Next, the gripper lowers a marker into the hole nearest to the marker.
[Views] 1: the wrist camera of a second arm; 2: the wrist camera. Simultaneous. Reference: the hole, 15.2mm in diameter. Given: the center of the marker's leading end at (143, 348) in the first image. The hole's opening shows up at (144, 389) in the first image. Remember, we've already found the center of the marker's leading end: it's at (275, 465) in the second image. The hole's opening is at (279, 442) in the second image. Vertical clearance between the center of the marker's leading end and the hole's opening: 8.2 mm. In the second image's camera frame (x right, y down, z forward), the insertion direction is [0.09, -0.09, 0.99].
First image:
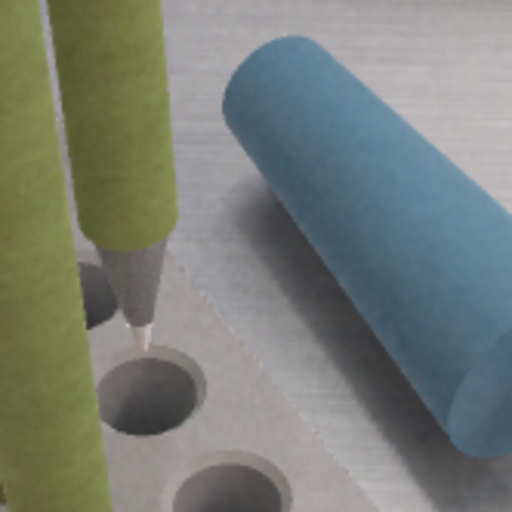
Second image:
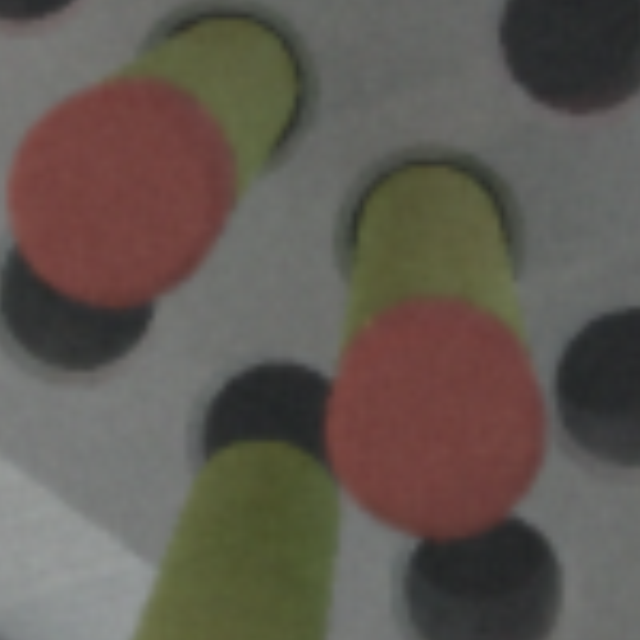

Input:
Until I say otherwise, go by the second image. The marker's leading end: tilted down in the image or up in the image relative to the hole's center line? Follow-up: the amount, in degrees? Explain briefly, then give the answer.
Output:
Leading end at (275, 465)
50 mm back along its center line: (247, 578)
If it were straight, that would be at (247, 579)
The difference has a component of 0.4 px up in the image
At about 12.87 px/mm, that's 0.4 / 12.87 = 0.0 mm
Its tail end leans asin(0.0 / 50) = 0° that way
=> 0°
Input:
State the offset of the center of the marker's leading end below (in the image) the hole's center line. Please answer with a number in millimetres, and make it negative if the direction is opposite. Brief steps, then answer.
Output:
Leading end at (275, 465), hole at (279, 442)
Gap along the axis ≈ 8.2 mm
Pushed straight in, it lands at (279, 450)
Its miss has a component of 7.7 px down in the image
Scale that way ≈ 10.46 px/mm
Offset = 7.7 / 10.46 = 0.7 mm
=> 0.7
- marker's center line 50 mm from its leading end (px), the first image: (111, 63)
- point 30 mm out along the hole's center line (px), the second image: (265, 501)
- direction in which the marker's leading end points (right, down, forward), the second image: [0.09, -0.09, 0.99]
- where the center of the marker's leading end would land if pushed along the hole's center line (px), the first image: (147, 386)
